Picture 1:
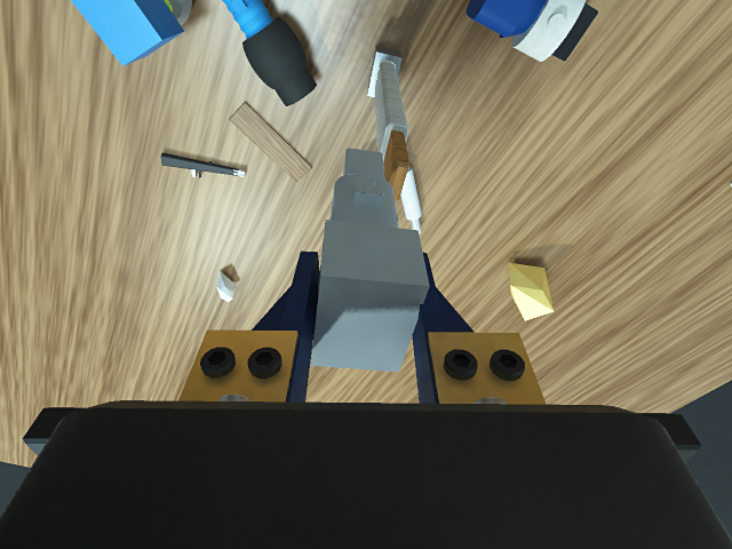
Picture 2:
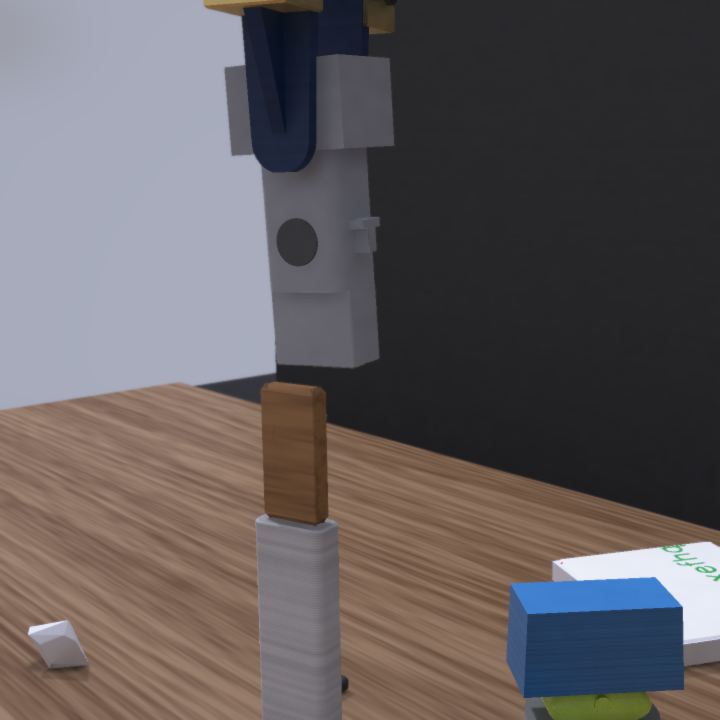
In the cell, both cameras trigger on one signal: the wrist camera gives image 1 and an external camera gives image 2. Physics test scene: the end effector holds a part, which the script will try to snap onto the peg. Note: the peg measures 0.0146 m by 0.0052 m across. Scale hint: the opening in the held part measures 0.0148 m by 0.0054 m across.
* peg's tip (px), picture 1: (397, 182)
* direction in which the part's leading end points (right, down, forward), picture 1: [-0.02, -0.67, 0.74]
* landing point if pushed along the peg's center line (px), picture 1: (360, 174)
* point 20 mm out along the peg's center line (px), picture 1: (401, 212)
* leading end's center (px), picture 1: (360, 179)

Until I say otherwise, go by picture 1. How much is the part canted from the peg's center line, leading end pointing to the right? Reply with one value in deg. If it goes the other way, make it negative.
-1

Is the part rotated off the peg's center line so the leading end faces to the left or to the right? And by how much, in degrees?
left, 1 deg
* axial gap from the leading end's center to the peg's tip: 3 mm
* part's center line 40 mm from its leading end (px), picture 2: (315, 185)
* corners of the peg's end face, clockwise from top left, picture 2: (263, 383), (274, 380), (322, 386), (312, 389)
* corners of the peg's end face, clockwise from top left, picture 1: (396, 163), (408, 166), (398, 200), (387, 198)
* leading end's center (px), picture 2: (328, 361)
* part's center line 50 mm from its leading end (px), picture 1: (363, 278)

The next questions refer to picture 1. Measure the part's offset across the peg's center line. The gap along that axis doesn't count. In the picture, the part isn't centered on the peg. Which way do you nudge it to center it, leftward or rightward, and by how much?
Rightward, 13 mm

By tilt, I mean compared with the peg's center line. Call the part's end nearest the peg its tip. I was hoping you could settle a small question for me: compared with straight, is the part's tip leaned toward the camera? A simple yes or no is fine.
Yes

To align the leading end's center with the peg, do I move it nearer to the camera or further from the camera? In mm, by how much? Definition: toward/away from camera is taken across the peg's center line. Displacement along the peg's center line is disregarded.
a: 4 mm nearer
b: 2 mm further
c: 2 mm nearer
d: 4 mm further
d

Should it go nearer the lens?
No

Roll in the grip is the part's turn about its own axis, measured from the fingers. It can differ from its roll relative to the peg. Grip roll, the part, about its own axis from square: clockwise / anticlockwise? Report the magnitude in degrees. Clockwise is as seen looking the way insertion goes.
clockwise, 8 deg
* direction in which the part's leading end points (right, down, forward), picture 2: [0.06, 0.98, 0.19]

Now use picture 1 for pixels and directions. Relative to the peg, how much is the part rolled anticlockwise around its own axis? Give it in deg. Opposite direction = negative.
3

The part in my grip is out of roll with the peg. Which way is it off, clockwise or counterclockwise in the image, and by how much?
Counterclockwise, by 3°.
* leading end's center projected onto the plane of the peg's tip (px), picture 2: (328, 375)
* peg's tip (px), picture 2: (292, 385)

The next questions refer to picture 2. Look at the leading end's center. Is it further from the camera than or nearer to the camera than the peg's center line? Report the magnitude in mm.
further, 11 mm

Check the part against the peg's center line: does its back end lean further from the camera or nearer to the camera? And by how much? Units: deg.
nearer, 1 deg

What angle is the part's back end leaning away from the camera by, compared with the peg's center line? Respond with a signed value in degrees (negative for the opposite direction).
-1

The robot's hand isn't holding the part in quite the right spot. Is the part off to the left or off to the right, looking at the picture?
It's off to the right.

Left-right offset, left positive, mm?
-8 mm
